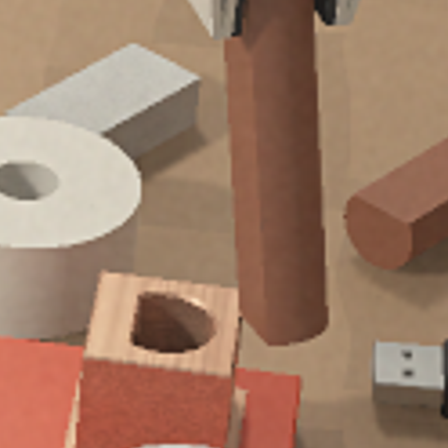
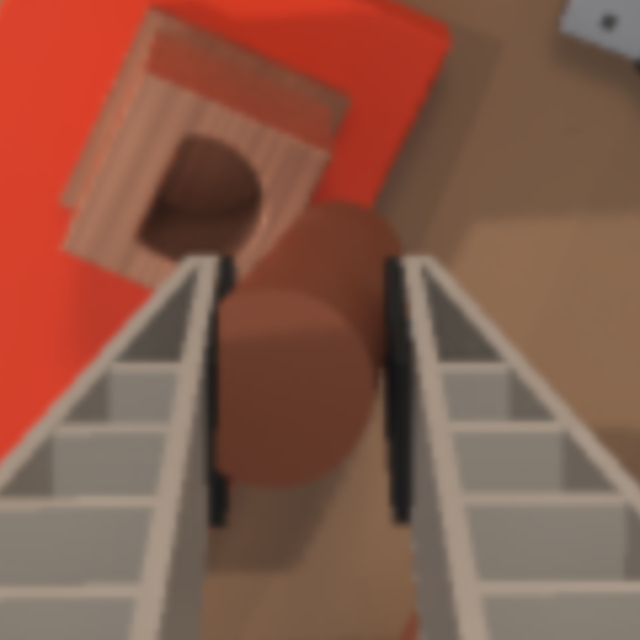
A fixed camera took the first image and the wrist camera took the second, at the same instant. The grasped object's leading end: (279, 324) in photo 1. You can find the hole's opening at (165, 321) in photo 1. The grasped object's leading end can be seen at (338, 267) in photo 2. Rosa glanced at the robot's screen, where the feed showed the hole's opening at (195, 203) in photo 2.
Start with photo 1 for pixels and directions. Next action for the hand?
Swing the grasped object's tail end 9° right and 10° toward the camera, pivoting on its tip. Twist it 25° clockwise, as seen from its tail end. Shift the grasped object 17.9 mm left. Then slide it straight in.
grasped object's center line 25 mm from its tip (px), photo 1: (271, 177)
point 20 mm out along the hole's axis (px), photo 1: (175, 217)
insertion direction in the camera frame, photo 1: [-0.04, 0.82, 0.58]
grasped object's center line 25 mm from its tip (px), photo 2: (324, 294)
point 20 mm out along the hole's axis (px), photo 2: (186, 261)
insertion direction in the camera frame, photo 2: [-0.05, -0.26, 0.96]
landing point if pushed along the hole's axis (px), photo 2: (338, 261)
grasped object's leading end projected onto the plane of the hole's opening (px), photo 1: (278, 334)
